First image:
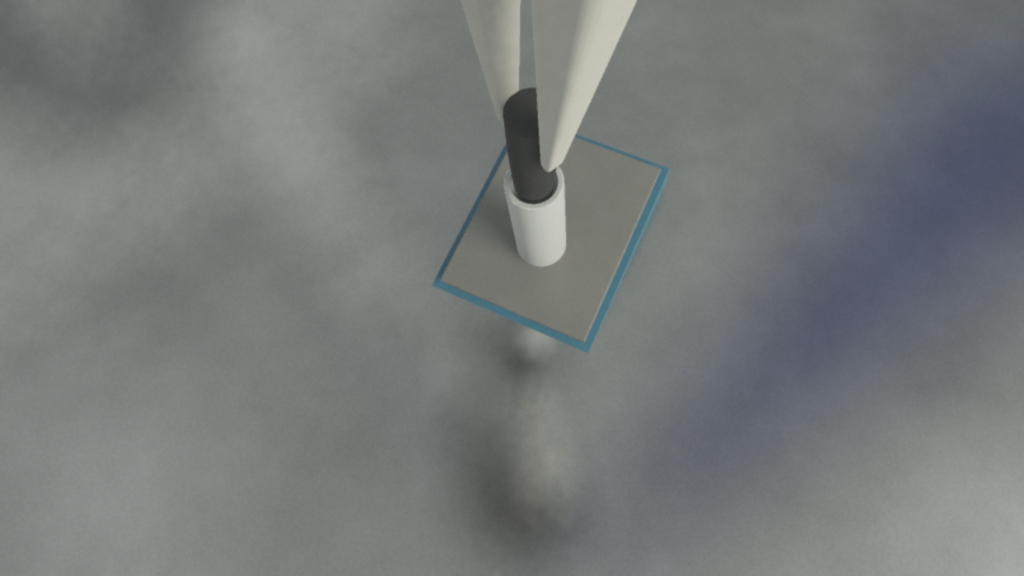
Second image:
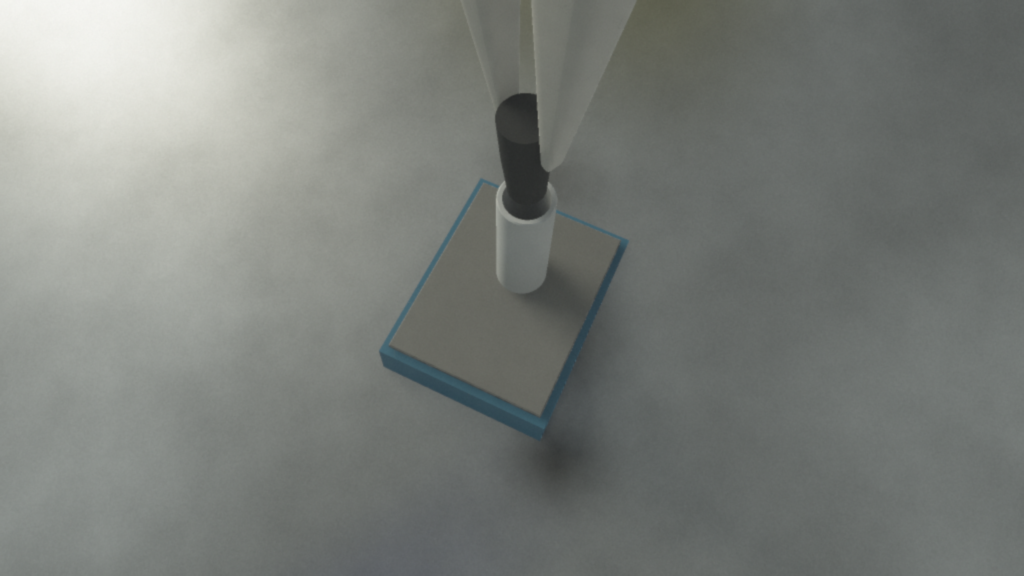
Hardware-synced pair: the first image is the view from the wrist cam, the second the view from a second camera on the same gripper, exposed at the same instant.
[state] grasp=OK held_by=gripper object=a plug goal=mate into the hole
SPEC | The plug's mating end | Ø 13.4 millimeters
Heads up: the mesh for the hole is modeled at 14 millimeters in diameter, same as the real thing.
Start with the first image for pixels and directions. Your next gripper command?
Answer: Tilt the plug's rear end 3° left and 3° towards the camera, pivoting on its tip. Shift the plug 1.8 mm away from the camera. Then slide it straight in.
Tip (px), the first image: (533, 182)
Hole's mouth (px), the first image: (533, 181)
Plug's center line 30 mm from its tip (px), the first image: (533, 119)
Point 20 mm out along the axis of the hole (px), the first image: (529, 146)
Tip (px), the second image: (526, 187)
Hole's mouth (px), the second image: (526, 198)
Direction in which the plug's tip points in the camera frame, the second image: [0.02, 0.37, 0.93]
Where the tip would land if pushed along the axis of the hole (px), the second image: (526, 193)
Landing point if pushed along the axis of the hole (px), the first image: (534, 187)
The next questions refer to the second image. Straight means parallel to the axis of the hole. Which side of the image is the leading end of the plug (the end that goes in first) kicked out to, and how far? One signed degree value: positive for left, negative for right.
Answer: -3°
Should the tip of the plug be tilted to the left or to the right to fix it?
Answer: The tip should be tilted to the left.
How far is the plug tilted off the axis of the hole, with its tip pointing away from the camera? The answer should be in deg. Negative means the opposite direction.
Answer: 3
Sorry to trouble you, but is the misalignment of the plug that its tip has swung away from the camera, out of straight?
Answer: Yes
